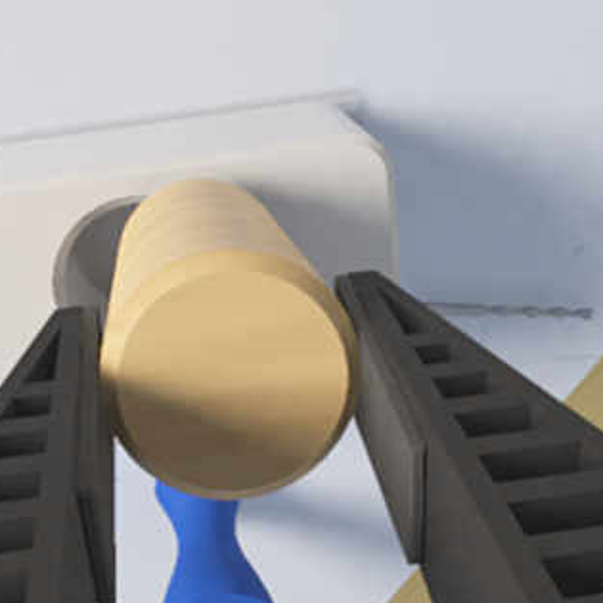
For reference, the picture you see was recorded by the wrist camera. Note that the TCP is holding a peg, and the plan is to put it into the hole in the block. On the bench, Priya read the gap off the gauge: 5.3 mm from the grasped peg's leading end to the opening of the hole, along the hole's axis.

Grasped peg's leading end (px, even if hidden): [200, 257]
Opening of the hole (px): [144, 283]
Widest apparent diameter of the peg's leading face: 139 px
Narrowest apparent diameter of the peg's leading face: 136 px
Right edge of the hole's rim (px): [224, 273]
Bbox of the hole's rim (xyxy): [62, 205, 224, 357]
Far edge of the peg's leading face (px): [208, 324]
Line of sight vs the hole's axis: 19°
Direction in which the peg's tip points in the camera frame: [-0.09, -0.22, 0.97]
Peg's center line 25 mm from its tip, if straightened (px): [211, 304]
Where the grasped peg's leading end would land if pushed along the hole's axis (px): [199, 249]
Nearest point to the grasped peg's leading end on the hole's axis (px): [144, 292]

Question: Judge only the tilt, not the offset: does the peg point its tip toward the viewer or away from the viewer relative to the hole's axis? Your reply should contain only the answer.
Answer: Away

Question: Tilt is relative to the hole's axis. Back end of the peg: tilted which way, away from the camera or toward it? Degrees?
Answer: Toward the camera, 7°

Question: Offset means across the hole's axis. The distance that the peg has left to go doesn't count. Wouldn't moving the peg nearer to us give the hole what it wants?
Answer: No

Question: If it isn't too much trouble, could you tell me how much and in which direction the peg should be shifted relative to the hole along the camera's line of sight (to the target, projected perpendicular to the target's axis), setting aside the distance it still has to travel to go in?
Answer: 6 mm away from the camera
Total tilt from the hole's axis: 7°
